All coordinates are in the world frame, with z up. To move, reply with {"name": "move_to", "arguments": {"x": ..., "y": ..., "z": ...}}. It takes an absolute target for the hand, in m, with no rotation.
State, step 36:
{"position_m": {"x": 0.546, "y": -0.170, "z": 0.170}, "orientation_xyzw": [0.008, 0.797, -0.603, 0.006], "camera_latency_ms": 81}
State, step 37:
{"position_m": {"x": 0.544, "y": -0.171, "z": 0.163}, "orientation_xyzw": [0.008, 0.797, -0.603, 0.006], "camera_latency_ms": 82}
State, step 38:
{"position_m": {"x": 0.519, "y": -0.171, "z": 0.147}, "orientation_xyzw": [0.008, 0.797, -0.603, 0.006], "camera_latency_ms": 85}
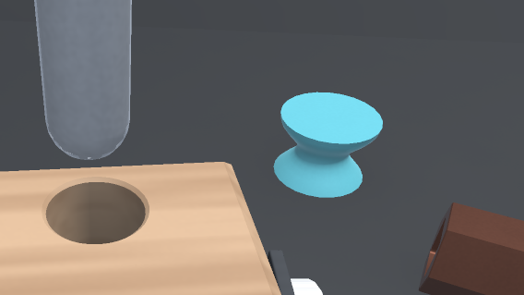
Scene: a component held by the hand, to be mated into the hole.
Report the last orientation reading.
[0.008, 0.797, -0.603, 0.006]

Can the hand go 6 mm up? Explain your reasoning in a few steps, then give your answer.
Now at {"x": 0.519, "y": -0.171, "z": 0.147}
Move by {"x": 0.000, "y": 0.000, "z": 0.006}
x: 0.519 + 0.000 = 0.519
y: -0.171 + 0.000 = -0.171
z: 0.147 + 0.006 = 0.153
Answer: {"name": "move_to", "arguments": {"x": 0.519, "y": -0.171, "z": 0.153}}
